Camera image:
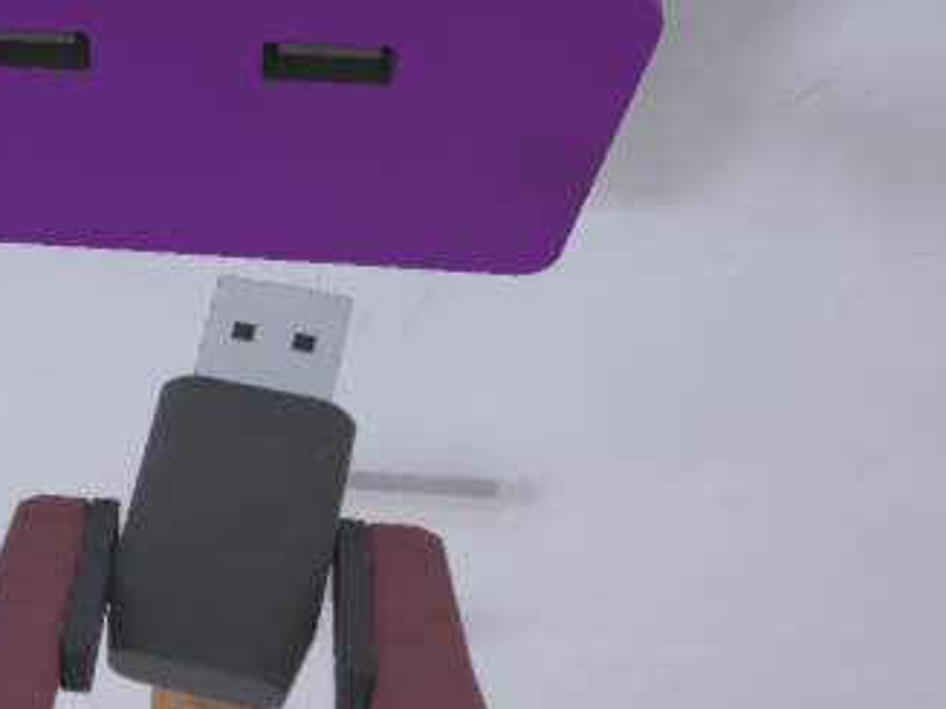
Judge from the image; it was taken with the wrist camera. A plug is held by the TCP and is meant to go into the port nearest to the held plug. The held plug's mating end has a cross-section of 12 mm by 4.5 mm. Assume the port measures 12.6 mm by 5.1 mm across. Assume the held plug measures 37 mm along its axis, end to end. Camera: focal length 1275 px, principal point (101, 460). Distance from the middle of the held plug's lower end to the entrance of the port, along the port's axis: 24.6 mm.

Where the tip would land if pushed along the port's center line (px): (298, 88)

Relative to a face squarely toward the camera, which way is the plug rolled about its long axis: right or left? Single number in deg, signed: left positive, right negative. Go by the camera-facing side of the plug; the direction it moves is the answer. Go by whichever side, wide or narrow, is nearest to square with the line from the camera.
3.2

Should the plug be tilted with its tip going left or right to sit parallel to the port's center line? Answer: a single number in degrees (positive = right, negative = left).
-7.8

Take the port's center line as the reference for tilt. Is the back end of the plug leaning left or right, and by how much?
Left, 7.8°

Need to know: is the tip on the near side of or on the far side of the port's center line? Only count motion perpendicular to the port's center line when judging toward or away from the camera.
Far side
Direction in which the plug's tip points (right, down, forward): [0.25, -0.87, 0.42]
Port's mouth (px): (328, 63)

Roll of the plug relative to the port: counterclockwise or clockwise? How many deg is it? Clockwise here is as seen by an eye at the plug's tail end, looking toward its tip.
0.0°
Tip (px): (284, 297)
